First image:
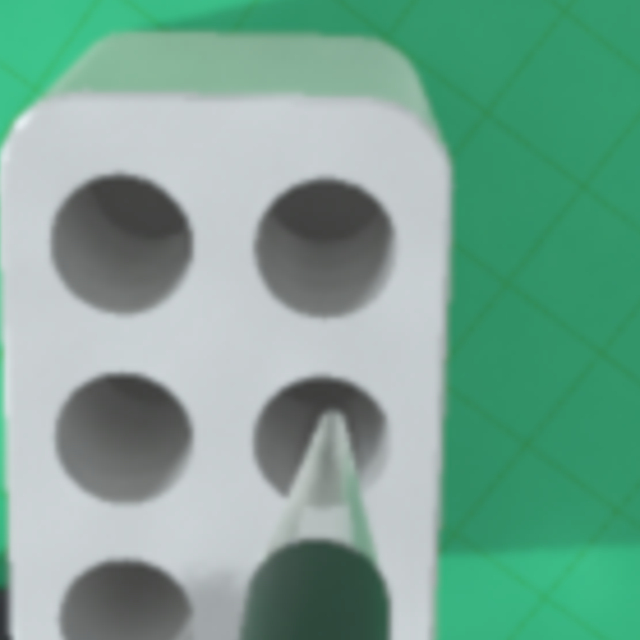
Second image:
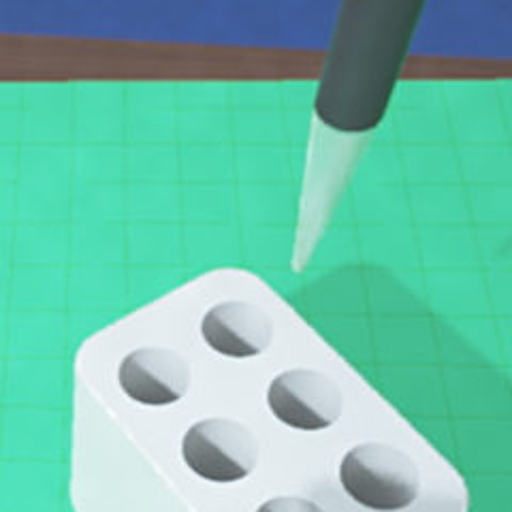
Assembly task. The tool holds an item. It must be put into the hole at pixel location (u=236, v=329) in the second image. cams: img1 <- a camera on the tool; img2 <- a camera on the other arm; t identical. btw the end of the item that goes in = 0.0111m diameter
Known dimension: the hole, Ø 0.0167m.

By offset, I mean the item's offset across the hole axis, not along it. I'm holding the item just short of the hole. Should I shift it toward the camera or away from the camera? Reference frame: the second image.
I should shift it away from the camera.

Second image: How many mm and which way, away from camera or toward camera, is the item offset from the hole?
6 mm toward the camera.

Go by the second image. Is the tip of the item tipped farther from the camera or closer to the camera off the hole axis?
Farther

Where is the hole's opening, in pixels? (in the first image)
(325, 249)

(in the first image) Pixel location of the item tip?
(332, 422)

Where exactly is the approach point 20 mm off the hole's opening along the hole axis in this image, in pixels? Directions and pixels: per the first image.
(326, 289)

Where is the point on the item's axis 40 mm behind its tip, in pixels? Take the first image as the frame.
(319, 586)

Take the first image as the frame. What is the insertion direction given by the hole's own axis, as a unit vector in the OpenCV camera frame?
[-0.01, -0.30, 0.95]

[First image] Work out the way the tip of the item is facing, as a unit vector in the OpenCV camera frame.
[0.02, -0.34, 0.94]

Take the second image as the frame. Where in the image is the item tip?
(298, 267)

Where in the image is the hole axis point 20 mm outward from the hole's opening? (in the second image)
(250, 272)

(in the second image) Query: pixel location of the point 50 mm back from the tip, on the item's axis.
(359, 76)

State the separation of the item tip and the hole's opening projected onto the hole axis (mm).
32 mm

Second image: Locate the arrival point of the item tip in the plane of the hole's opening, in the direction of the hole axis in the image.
(271, 359)

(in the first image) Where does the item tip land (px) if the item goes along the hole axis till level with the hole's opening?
(330, 342)

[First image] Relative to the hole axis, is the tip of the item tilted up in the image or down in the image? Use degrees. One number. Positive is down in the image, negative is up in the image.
-2

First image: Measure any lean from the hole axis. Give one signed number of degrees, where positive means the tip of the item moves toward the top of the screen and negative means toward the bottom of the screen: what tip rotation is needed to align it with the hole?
-2
